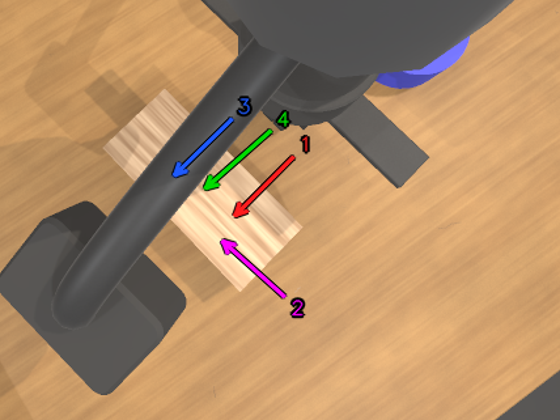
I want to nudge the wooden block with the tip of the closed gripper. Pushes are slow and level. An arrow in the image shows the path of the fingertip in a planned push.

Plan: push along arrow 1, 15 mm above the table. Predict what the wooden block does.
It slides, and turns clockwise by about 25° (seen from above).
